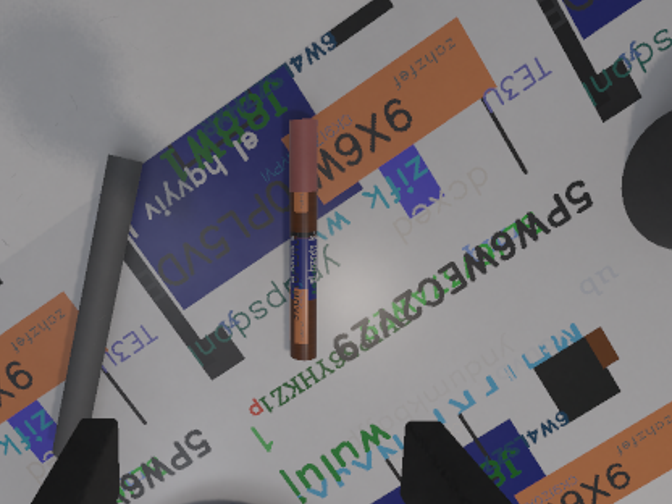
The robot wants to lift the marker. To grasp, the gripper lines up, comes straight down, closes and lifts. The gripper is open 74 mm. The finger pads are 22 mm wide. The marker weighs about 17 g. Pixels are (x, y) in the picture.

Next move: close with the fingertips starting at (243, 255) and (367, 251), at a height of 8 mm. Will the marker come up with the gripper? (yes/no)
yes
